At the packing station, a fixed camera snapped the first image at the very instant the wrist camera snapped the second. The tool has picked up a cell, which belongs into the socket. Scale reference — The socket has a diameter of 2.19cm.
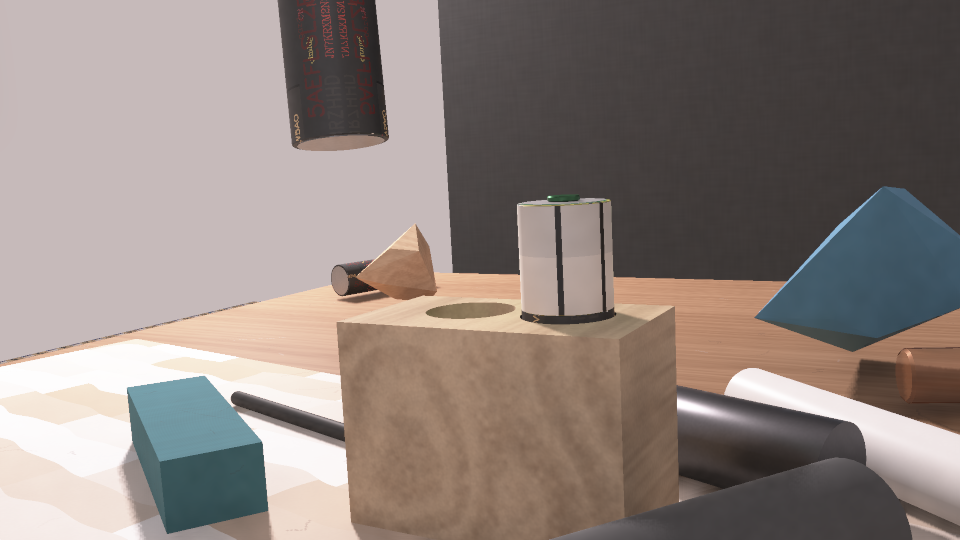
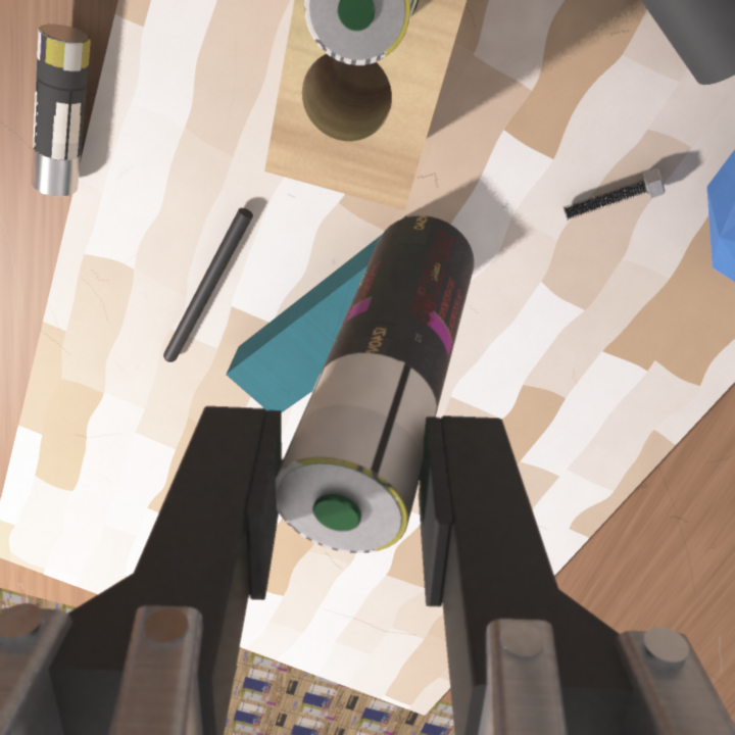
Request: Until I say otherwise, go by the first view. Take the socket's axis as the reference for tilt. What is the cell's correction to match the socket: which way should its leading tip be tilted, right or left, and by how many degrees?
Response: Left, 2 degrees

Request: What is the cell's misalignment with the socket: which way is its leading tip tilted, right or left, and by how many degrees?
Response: Right, 2 degrees

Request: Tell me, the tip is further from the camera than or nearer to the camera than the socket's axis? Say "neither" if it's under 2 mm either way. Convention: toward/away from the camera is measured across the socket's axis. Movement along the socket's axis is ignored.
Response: nearer

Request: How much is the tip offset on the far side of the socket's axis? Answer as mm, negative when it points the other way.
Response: -13.6

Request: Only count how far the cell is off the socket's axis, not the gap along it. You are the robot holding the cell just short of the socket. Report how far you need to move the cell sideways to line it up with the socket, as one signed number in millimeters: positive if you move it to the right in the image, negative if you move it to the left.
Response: +27.3 mm

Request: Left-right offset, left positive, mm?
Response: 27.3 mm

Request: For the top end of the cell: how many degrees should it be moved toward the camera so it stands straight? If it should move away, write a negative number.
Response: +8°
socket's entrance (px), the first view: (470, 310)
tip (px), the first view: (341, 143)
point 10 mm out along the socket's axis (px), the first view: (468, 269)
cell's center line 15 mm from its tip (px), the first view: (334, 75)
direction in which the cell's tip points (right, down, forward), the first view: [0.10, 1.00, -0.01]
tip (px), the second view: (424, 258)
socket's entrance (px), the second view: (346, 96)
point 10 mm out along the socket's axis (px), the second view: (340, 109)
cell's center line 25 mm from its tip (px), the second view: (400, 328)
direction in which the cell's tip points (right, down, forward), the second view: [0.23, -0.63, 0.74]
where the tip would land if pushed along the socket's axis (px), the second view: (435, 183)
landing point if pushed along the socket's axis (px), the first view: (354, 328)

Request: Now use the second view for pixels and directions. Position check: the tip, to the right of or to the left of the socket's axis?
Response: right

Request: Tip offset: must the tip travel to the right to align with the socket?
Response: no

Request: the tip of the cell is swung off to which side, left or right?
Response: right

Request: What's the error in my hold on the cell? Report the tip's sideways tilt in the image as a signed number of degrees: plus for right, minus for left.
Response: 5°
